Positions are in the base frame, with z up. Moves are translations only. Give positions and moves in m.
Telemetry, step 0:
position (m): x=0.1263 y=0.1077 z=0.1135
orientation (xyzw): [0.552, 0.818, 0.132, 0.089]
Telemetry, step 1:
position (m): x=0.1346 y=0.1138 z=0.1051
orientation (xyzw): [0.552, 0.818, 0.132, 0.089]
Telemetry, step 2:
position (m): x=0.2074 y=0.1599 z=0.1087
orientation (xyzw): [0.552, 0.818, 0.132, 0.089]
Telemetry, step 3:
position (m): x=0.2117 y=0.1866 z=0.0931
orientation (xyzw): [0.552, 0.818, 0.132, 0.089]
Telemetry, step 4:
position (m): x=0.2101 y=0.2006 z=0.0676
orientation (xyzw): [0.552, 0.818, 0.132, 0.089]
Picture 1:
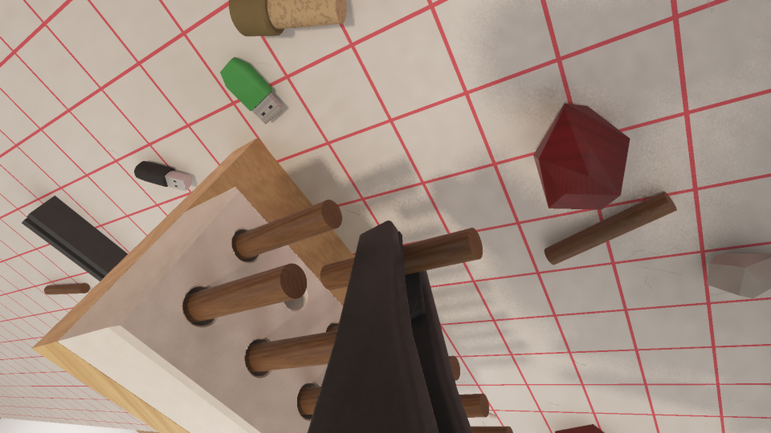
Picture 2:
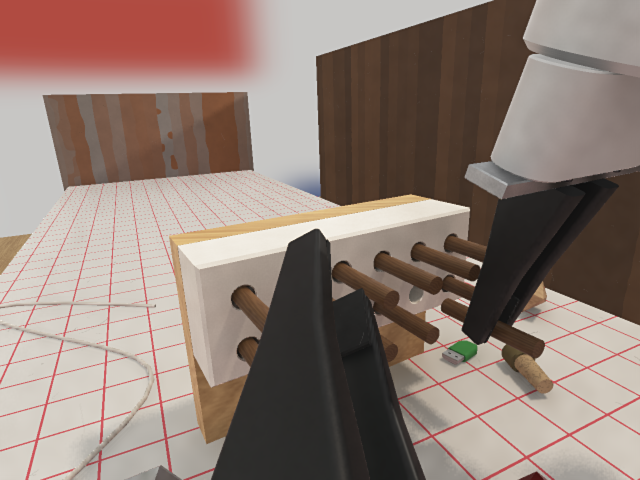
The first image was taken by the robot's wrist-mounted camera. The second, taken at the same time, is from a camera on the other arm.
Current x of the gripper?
0.2101
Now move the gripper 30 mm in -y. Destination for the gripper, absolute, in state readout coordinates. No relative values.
x=0.2101 y=0.1706 z=0.0676
